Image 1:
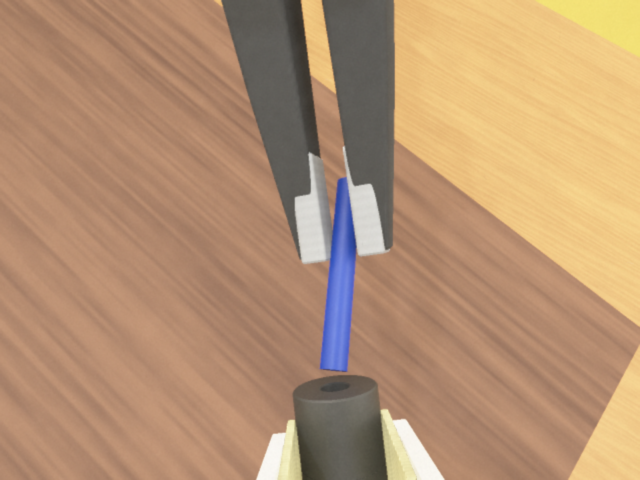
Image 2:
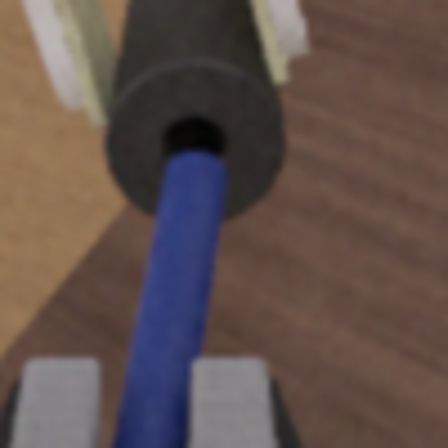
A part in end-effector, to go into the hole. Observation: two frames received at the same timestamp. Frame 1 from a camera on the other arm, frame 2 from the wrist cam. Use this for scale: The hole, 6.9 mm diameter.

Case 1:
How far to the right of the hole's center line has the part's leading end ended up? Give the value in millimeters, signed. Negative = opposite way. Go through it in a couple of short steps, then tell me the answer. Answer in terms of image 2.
Leading end at (197,173), hole at (195,146)
Gap along the axis ≈ 3.4 mm
Pushed straight in, it lands at (197,158)
Its miss has a component of 2.6 px to the right
Scale that way ≈ 9.12 px/mm
Offset = 2.6 / 9.12 = 0.3 mm
Answer: 0.3
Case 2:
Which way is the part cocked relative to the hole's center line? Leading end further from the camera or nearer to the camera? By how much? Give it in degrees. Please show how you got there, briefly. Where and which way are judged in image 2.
Leading end at (197,173)
30 mm back along its center line: (152,429)
If it were straight, that would be at (194,343)
The difference has a component of 100.7 px further from the camera
At about 9.93 px/mm, that's 100.7 / 9.93 = 10.1 mm
Its back end leans asin(10.1 / 30) = 20° that way, so its leading end points nearer to the camera
Answer: Nearer, 20 deg
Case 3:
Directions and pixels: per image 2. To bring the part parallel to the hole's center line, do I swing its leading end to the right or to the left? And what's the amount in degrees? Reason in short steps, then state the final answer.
Leading end at (197,173)
30 mm back along its center line: (152,429)
If it were straight, that would be at (194,343)
The difference has a component of 40.5 px to the left
At about 11.62 px/mm, that's 40.5 / 11.62 = 3.5 mm
Its back end leans asin(3.5 / 30) = 7° that way, so its leading end points to the right
Answer: Left, 7 deg
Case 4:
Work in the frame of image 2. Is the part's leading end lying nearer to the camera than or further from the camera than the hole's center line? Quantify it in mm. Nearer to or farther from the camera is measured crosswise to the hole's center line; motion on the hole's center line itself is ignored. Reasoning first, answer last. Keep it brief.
Image 2: leading end at (197,173), hole at (195,146)
Image 1: leading end at (333,370), hole at (334,386)
Let g be the gap along the axis, d the offset away from image 2's camera, and s the offset to the right in image 2
s ≈ 0.3 mm
In image 2 it looks 2.9 mm out along the axis: 0.45 g + 0.89 d = 2.9
In image 1 it looks 3.7 mm out along the axis: 0.96 g + 0.27 d + 0.07 s = 3.7
Solving: g = 3.4 mm, d = 1.5 mm
Answer: Further, 1.5 mm
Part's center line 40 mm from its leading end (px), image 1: (346,214)
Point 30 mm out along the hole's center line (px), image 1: (320,259)
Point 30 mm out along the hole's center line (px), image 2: (191,304)
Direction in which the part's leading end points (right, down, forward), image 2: [0.08, -0.58, 0.81]
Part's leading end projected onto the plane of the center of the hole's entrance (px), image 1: (335,384)
